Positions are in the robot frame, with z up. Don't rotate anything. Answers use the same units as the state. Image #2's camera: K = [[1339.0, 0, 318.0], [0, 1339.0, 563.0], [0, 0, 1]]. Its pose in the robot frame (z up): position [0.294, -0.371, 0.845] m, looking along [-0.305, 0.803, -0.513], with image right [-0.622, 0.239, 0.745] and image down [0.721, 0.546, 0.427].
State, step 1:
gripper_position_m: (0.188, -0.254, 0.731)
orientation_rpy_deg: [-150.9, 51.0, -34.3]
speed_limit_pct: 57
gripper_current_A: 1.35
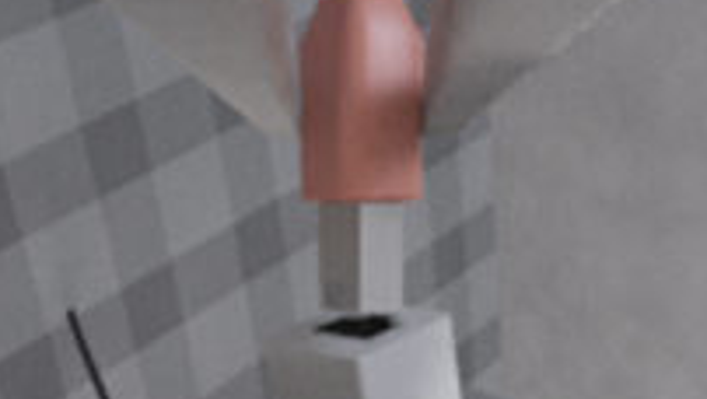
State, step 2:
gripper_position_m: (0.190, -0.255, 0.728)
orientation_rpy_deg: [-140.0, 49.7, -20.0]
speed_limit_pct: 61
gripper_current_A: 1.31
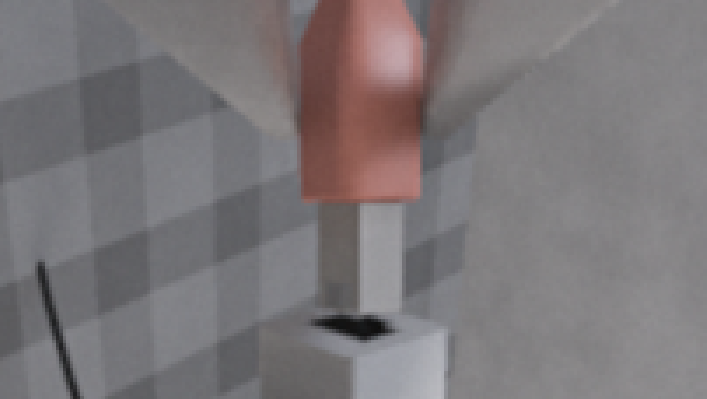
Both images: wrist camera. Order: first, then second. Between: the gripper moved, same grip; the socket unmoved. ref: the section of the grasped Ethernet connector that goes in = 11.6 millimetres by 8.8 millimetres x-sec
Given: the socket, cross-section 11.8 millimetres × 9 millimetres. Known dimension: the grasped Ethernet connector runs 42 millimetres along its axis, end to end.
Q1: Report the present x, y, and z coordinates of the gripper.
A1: (0.190, -0.255, 0.728)
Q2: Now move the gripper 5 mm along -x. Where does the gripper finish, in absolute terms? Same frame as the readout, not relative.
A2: (0.185, -0.255, 0.728)
